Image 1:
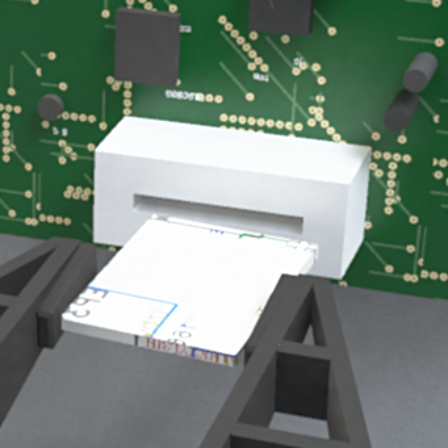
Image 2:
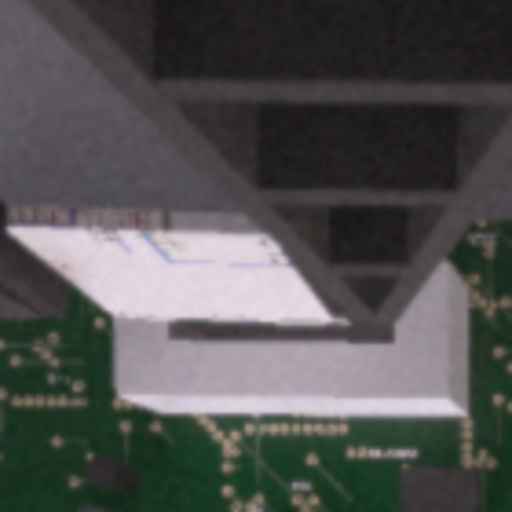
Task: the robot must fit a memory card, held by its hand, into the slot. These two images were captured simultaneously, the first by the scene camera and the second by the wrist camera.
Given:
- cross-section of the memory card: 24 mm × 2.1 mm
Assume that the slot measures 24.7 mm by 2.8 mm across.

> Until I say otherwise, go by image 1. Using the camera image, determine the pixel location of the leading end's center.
(234, 235)
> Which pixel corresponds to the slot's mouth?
(216, 213)
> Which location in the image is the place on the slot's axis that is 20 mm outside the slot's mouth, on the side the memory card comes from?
(174, 272)
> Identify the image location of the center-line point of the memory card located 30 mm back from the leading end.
(152, 334)
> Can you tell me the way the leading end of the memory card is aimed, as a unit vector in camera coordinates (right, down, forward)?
[0.49, -0.49, 0.72]
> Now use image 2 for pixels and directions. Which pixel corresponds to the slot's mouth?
(281, 329)
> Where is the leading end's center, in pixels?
(233, 311)
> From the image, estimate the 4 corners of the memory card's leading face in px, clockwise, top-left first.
(117, 298), (348, 305), (349, 325), (117, 318)
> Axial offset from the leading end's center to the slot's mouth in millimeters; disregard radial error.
4.2 mm
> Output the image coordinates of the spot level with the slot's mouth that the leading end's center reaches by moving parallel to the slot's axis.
(245, 319)
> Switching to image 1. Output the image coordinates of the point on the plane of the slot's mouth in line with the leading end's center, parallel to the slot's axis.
(242, 223)
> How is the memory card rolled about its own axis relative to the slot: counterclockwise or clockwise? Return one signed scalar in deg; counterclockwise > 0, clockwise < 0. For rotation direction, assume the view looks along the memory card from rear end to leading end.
0
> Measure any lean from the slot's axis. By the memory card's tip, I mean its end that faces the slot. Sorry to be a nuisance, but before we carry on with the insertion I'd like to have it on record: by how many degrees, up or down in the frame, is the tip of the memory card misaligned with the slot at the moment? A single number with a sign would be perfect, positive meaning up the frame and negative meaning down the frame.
+3°
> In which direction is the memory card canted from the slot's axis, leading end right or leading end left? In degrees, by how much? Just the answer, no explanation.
right, 4°
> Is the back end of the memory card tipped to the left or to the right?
left
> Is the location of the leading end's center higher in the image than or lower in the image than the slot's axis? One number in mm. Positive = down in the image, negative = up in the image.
0.8
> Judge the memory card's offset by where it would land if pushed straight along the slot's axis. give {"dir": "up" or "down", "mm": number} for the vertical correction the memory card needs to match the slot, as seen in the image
{"dir": "up", "mm": 0.8}
